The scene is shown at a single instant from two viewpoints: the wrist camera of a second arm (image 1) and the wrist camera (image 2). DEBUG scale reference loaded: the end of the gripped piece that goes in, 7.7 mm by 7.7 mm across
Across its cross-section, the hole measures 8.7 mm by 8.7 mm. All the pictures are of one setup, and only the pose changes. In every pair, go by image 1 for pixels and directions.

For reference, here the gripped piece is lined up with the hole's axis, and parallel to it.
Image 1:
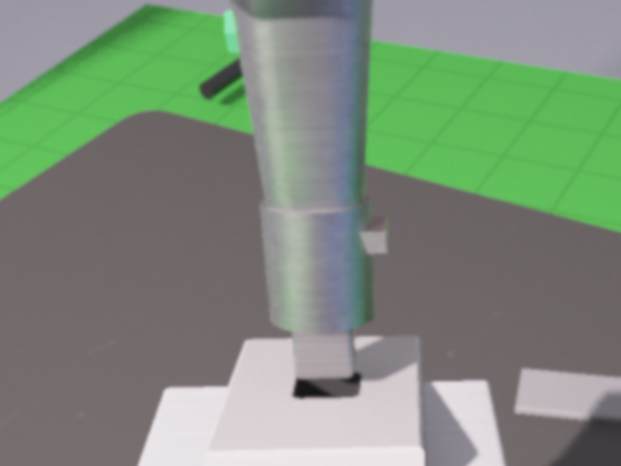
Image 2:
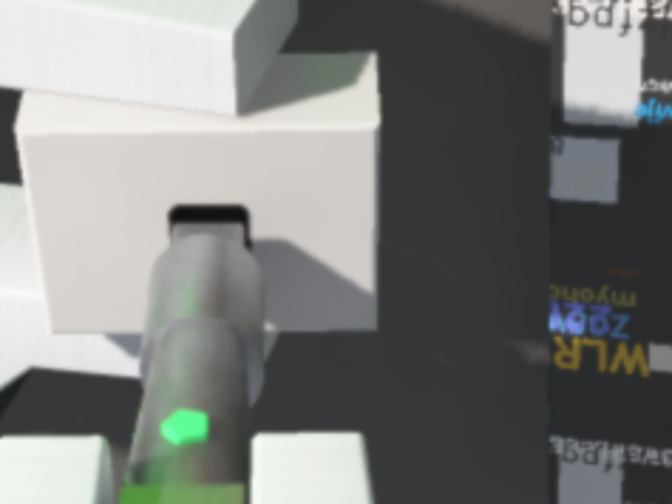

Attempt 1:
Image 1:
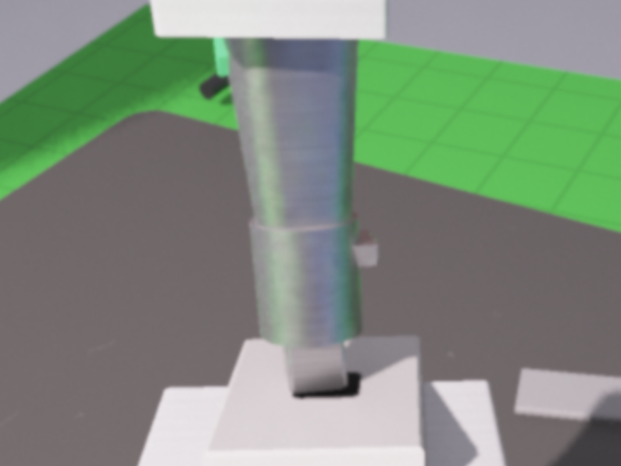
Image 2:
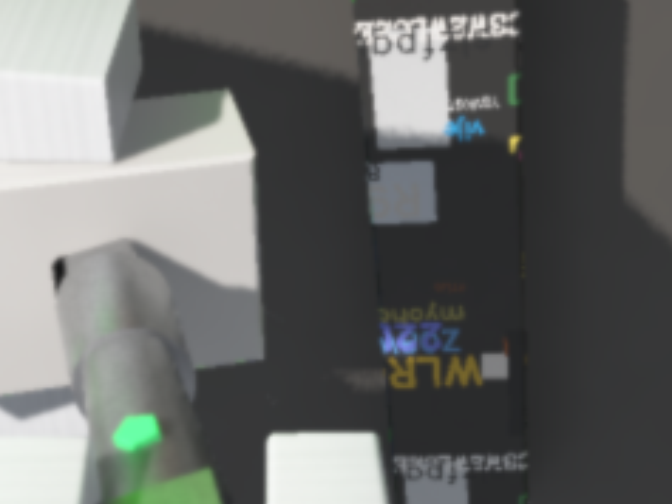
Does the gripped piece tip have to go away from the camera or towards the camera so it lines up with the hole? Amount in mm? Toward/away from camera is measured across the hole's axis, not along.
Towards, 1 mm

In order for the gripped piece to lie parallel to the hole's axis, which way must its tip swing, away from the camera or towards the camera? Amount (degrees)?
0.0°
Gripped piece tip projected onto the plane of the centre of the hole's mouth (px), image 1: [315, 381]

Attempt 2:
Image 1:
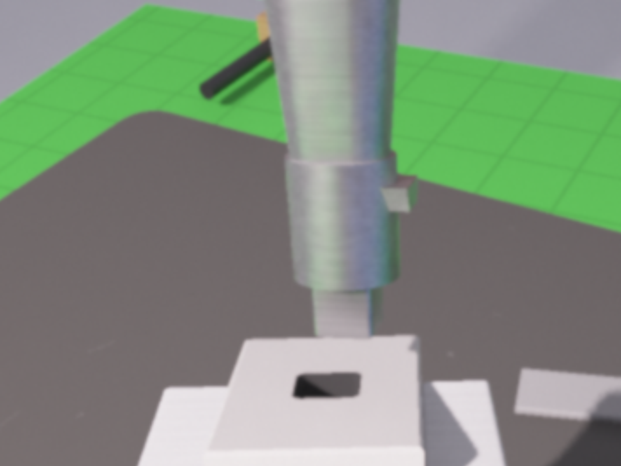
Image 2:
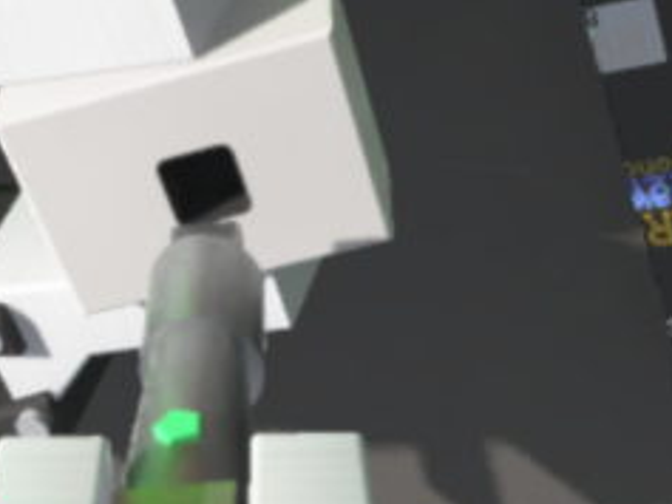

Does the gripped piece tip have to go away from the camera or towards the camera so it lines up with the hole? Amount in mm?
0 mm

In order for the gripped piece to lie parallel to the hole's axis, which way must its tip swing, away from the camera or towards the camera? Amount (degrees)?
0.0°
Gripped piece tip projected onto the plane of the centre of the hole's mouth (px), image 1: [352, 385]

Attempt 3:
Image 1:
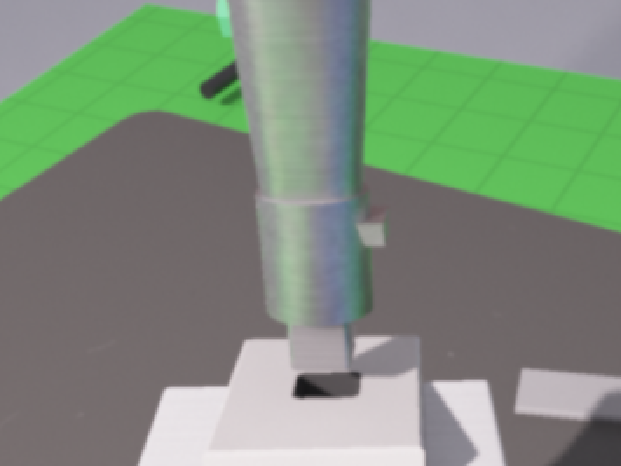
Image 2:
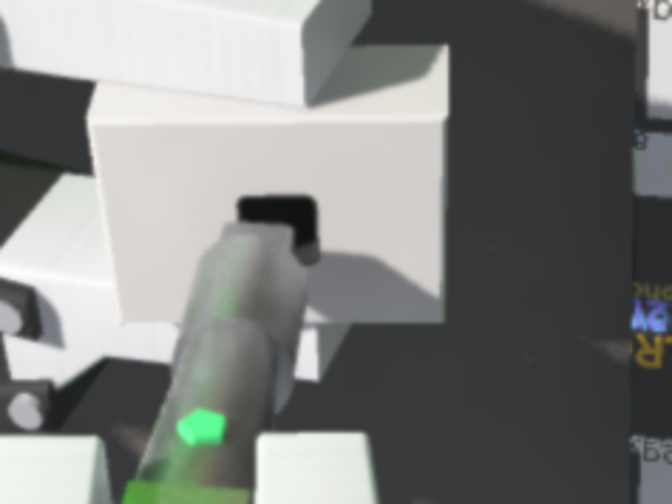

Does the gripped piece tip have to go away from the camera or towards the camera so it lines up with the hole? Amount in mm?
Away, 2 mm

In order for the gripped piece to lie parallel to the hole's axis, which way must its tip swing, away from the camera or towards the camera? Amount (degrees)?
Towards, 2.4°
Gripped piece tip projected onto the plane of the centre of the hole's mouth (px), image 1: [326, 390]
